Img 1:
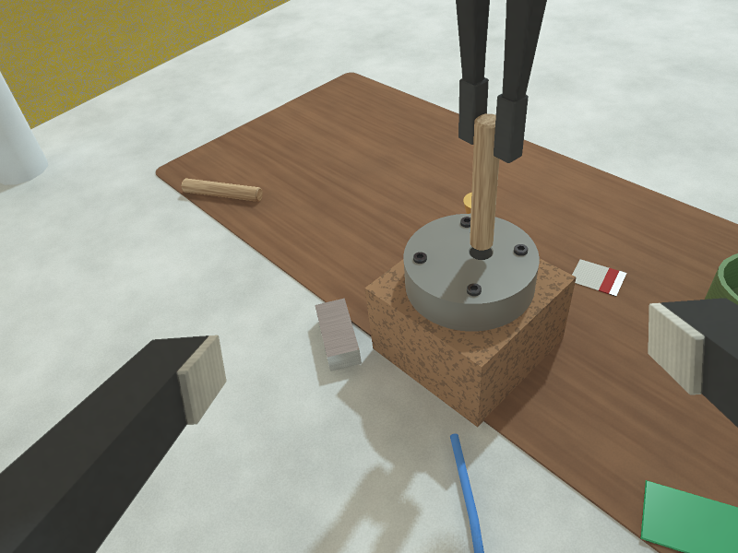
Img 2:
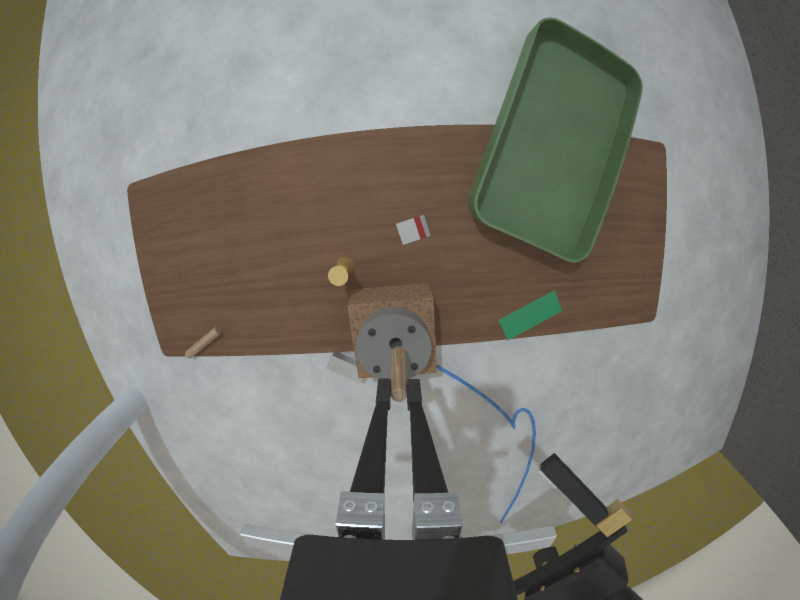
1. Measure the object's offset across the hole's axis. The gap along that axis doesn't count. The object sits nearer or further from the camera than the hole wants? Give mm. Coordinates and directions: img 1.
Nearer, 3.9 mm.

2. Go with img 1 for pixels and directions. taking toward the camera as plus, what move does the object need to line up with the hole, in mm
-3.9 mm
